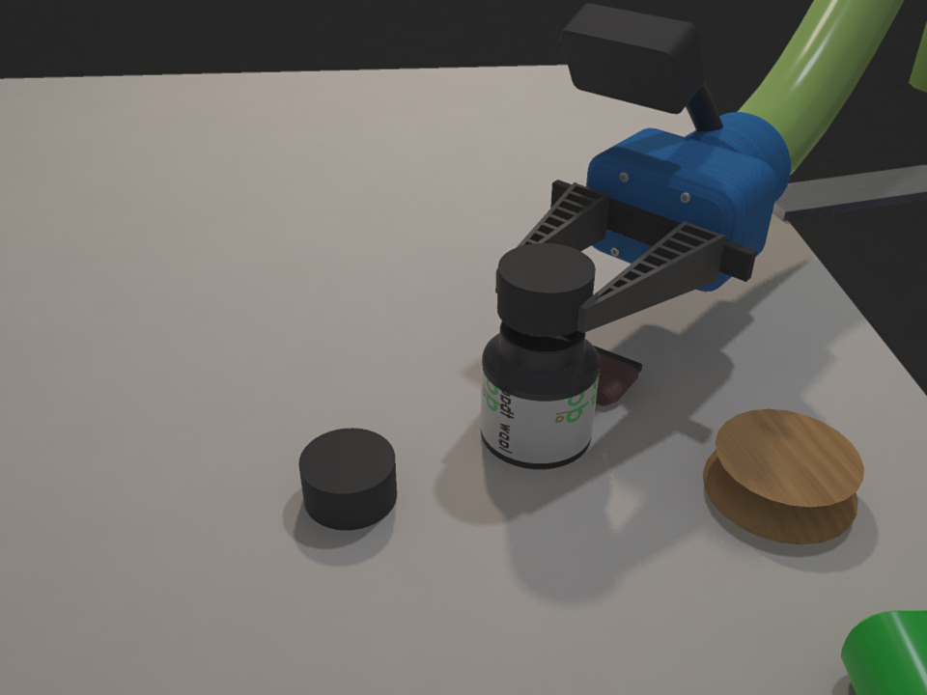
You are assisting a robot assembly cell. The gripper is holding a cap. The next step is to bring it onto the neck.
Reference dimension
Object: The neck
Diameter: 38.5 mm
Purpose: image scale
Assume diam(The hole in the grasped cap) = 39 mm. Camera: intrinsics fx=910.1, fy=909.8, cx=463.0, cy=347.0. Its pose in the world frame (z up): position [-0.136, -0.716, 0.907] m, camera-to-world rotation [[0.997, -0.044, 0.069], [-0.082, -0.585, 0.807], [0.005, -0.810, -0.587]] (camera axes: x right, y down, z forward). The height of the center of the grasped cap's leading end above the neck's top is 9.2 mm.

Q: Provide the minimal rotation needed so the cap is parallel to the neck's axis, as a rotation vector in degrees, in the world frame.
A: [0, 0, 0]
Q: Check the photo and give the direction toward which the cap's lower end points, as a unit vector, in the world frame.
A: [0.01, 0.00, -1.00]
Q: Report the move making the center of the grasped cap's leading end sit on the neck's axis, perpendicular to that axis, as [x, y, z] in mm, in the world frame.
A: [0.0, -0.1, 0.0]
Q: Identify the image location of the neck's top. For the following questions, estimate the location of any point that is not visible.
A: [542, 327]
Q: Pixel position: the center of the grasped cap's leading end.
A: [544, 310]
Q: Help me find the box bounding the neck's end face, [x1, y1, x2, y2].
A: [501, 305, 584, 351]
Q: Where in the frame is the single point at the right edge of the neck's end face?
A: [584, 330]
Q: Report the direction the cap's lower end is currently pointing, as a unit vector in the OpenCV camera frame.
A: [0.00, 0.81, 0.58]
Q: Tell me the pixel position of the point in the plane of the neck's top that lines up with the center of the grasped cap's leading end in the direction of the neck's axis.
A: [542, 327]
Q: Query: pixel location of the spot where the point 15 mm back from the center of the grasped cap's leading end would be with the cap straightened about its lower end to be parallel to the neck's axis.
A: [546, 281]
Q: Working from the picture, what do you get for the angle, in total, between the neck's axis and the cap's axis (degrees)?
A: 0.4 deg
